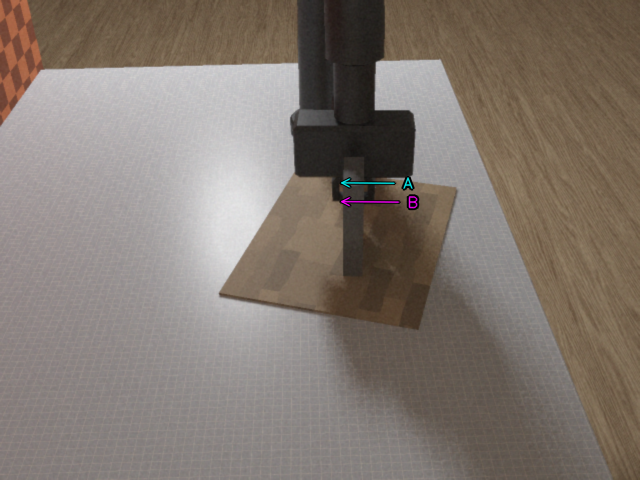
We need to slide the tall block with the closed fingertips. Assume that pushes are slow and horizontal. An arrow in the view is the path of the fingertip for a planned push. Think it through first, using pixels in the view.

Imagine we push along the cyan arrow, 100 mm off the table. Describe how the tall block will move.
Center of mass: (353, 217)
Path: (394, 183) to (341, 182)
The push is 100 mm up, and the edge of the base is 10 mm past the center of mass.
Tipping takes table friction over about 0.1, and most tables have more.
Answer: It starts to tip over.
